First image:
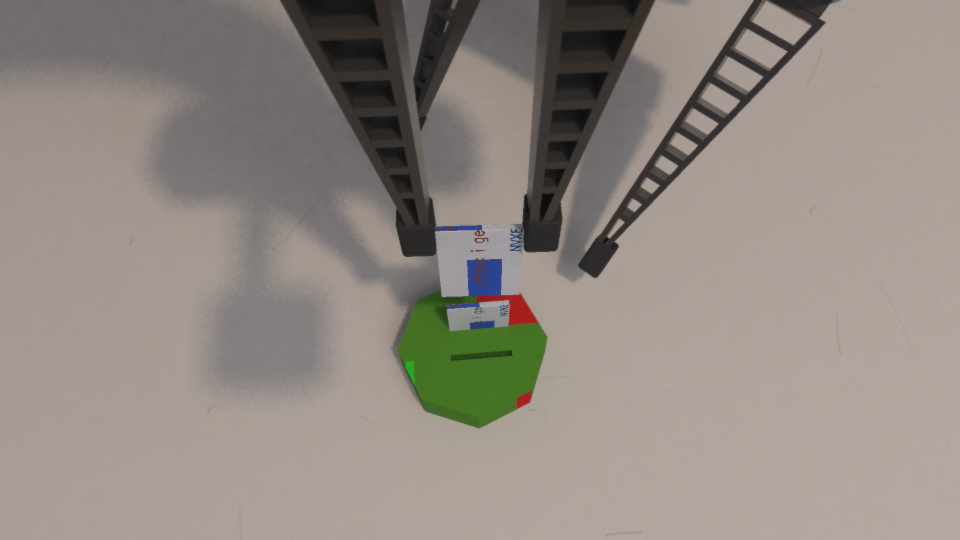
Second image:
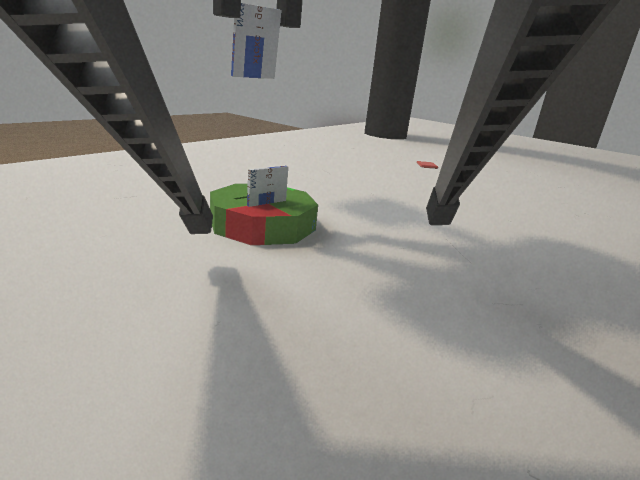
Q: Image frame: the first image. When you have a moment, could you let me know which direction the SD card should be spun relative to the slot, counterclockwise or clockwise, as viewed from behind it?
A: Counterclockwise
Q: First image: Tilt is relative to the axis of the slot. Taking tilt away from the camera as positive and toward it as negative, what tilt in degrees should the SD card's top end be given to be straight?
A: -6°
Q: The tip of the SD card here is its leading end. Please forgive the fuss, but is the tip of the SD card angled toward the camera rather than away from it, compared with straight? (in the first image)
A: Yes
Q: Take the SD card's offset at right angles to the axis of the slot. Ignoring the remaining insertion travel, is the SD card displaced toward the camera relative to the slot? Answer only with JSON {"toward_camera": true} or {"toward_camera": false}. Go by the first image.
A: {"toward_camera": true}
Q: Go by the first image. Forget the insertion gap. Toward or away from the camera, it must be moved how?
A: Away from the camera
